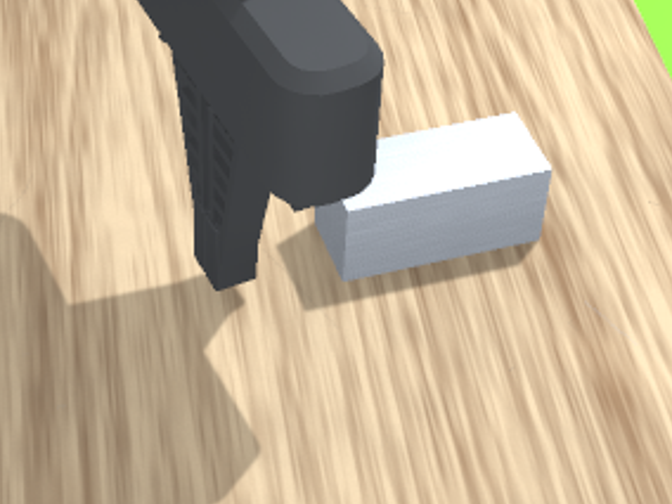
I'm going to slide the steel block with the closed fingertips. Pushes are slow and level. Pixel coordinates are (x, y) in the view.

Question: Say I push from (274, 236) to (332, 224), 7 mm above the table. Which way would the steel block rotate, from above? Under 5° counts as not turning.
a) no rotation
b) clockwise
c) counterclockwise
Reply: a
